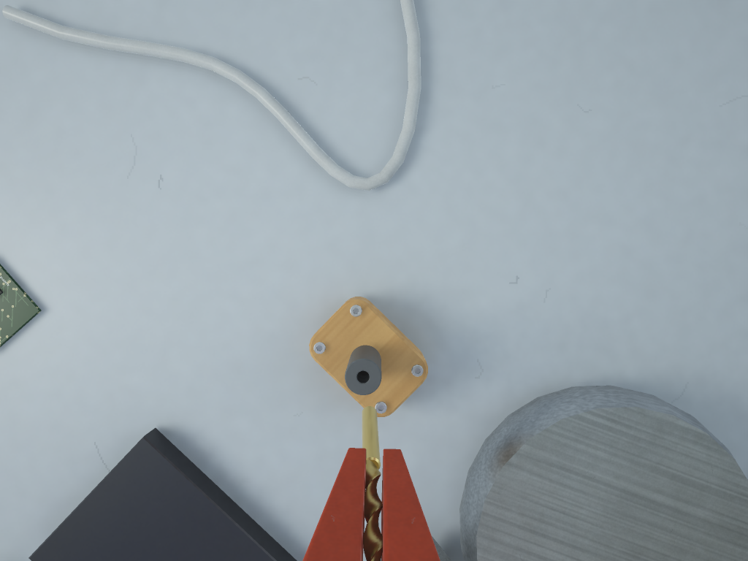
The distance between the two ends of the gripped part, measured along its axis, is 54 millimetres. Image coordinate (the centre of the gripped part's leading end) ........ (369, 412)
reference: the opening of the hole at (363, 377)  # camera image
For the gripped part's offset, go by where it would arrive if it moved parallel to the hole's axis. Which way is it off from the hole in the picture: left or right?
Right
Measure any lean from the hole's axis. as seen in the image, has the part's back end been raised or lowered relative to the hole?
it's been lowered.
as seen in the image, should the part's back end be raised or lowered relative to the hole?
it should be raised.
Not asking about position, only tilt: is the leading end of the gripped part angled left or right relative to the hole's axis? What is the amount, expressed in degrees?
2° left
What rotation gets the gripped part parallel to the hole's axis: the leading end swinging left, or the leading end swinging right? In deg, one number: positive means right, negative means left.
2
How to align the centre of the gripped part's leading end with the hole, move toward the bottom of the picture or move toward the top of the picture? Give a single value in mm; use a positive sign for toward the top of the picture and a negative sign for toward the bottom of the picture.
-0.3
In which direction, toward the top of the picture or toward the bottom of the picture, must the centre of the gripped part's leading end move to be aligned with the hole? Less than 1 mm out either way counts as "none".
none
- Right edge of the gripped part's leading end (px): (376, 412)
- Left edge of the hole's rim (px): (356, 377)
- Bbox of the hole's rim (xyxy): [356, 371, 369, 383]
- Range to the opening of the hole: 18.2 cm
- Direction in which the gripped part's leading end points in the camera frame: [-0.03, -0.23, 0.97]
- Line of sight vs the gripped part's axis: 28°
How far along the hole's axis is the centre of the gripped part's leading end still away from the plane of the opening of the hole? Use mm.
Unclear from nearly end-on: roughly 36 to 55 mm. A side view would settle it.
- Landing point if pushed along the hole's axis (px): (371, 376)
